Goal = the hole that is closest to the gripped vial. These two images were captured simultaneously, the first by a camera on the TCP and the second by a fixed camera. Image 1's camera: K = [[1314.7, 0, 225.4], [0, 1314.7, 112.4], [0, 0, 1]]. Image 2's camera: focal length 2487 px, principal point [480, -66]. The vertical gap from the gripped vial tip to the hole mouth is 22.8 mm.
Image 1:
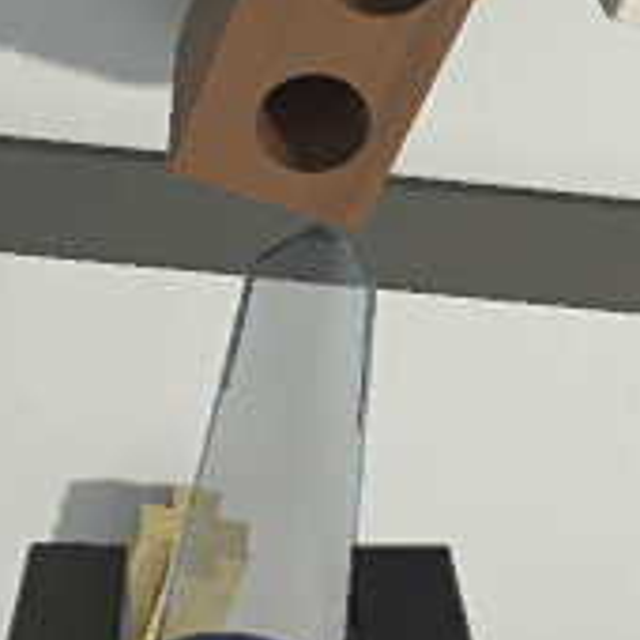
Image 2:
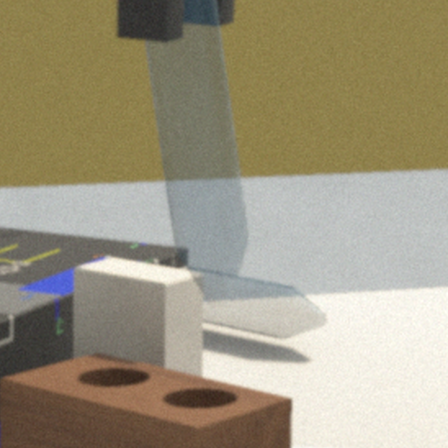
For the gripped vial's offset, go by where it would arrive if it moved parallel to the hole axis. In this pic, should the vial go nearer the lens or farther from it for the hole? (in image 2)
Farther
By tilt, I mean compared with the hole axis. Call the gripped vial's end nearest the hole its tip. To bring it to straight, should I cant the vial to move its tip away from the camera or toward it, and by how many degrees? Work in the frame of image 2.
Tip toward the camera, 5.4°
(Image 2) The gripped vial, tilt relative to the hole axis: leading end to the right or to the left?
right
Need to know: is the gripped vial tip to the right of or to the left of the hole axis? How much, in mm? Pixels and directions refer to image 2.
right, 4.8 mm
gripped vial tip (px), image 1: [319, 237]
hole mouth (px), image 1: [312, 124]
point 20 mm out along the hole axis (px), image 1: [320, 195]
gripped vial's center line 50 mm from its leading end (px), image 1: [281, 466]
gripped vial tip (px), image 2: [221, 306]
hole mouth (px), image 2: [200, 398]
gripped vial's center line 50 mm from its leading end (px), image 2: [192, 103]
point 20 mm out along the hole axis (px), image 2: [200, 315]
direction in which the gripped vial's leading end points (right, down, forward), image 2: [0.11, 0.97, 0.19]
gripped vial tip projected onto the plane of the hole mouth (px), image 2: [220, 400]
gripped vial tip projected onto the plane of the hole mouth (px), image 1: [311, 153]
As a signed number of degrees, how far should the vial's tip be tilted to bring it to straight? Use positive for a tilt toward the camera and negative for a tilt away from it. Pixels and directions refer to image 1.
+6.4°
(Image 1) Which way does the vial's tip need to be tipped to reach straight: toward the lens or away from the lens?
Toward the lens, by 6.4°.
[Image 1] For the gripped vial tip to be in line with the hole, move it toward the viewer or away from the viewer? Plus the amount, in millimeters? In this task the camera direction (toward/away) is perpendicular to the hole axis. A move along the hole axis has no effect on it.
toward, 5.2 mm
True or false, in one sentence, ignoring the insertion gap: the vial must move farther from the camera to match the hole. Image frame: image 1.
False, it must not move farther from the camera.
